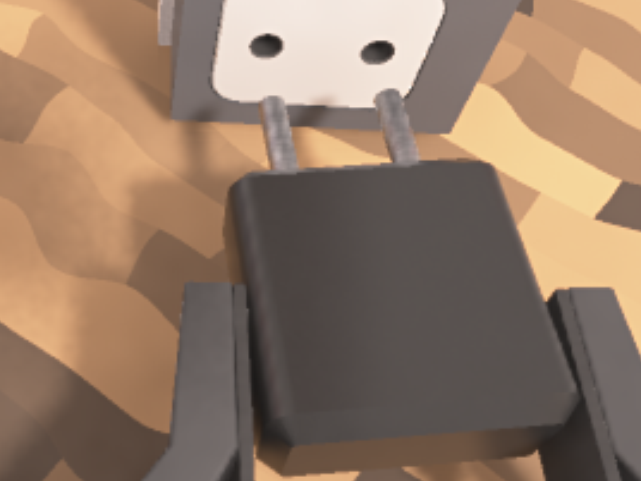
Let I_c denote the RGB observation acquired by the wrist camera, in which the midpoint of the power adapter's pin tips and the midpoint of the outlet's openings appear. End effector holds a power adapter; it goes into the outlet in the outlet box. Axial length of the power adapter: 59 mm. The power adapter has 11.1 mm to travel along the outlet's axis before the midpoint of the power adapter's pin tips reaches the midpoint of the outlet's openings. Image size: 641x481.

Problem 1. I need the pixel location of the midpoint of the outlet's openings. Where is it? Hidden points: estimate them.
[322, 49]
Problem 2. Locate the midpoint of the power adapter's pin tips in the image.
[328, 98]
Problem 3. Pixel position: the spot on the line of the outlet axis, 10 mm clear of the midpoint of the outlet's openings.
[327, 94]
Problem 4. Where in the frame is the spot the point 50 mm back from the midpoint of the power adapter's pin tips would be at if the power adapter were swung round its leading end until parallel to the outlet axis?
[365, 387]
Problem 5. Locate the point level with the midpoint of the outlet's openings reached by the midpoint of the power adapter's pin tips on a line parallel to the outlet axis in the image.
[322, 49]
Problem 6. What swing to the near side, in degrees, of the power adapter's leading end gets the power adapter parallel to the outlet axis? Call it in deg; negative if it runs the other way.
-2
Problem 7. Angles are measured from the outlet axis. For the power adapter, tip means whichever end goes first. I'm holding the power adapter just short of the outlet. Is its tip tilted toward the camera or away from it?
Toward the camera.
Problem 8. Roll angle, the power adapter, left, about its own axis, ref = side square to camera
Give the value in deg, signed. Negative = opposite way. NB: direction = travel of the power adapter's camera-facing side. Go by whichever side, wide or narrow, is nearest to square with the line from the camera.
-19
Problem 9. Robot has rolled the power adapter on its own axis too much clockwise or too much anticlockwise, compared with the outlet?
anticlockwise
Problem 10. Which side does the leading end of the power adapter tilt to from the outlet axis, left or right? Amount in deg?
left, 5°
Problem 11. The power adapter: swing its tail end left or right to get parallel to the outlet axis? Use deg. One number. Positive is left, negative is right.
+5
